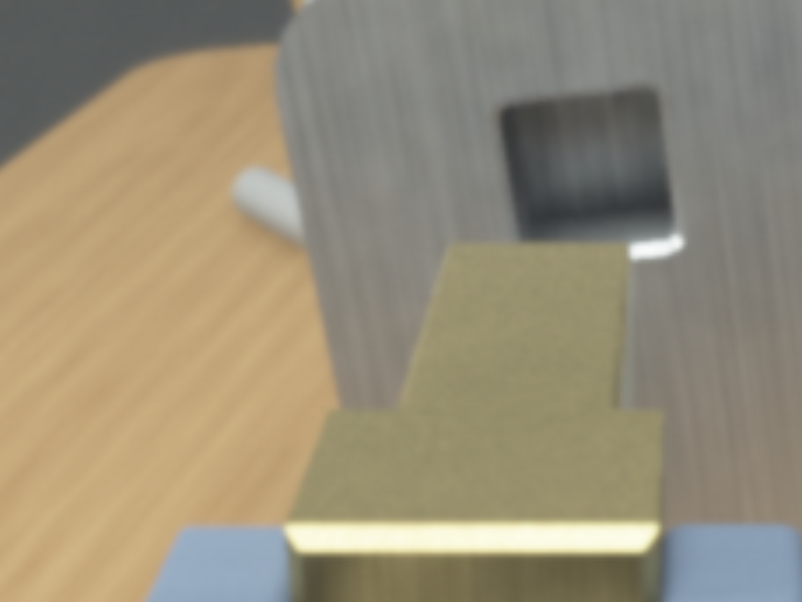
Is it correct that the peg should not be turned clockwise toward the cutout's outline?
Yes
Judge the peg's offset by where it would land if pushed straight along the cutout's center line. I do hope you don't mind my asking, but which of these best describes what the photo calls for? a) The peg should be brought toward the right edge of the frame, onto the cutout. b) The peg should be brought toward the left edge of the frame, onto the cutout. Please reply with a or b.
a
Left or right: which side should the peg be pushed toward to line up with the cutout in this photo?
right
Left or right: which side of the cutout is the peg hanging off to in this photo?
left
